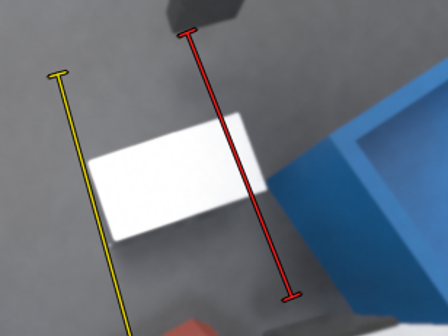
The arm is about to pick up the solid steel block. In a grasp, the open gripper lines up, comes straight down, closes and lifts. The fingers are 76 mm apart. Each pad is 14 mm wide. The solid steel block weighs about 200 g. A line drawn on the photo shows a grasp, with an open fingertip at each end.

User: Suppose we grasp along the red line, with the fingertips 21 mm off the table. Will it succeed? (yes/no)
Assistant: yes
